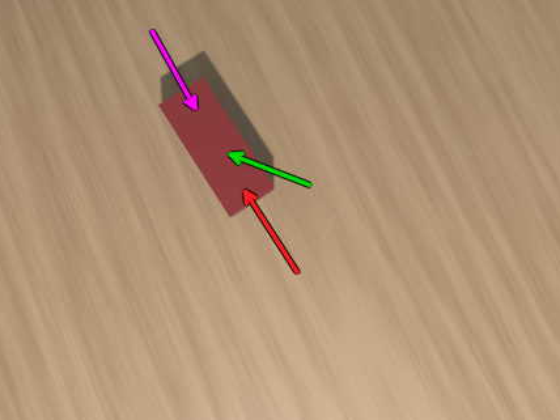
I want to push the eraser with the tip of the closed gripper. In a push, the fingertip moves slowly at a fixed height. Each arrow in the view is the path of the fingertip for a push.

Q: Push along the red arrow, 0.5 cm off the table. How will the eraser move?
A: It slides along with almost no turn.

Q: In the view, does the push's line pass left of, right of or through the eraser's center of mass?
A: Through it

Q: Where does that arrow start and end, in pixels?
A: From (297, 272) to (245, 191)
